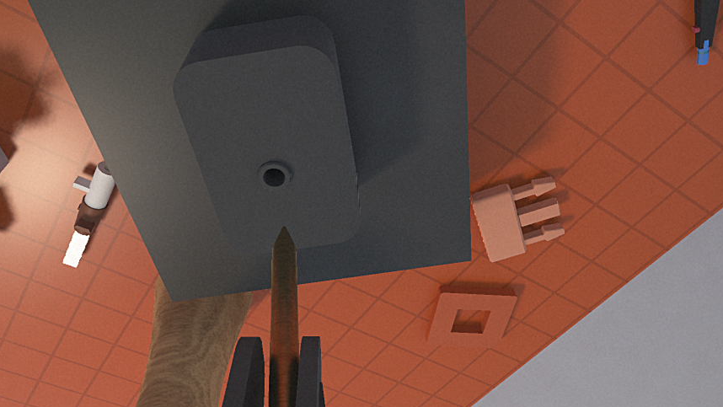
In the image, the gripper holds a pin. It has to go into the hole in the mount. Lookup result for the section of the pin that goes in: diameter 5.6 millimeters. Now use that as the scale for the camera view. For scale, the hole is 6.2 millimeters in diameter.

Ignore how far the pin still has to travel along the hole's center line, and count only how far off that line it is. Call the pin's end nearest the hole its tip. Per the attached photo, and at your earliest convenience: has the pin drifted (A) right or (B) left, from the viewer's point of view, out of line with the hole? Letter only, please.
A

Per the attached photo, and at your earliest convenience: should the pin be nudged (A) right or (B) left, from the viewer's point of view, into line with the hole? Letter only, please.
B

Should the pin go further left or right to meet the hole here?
left

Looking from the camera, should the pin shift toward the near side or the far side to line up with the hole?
Far side

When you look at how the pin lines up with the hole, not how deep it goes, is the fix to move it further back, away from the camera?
Yes

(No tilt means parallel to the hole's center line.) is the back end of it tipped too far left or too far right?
right

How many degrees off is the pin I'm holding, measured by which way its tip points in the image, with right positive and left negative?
-3.0°
